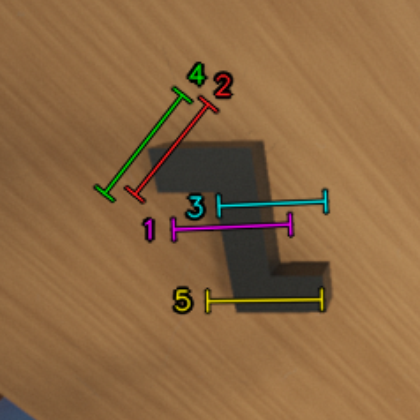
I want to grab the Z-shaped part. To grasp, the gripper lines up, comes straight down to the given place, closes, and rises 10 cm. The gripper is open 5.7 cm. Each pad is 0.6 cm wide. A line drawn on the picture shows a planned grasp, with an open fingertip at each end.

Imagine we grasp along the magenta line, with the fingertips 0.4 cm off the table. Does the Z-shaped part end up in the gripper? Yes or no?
Yes
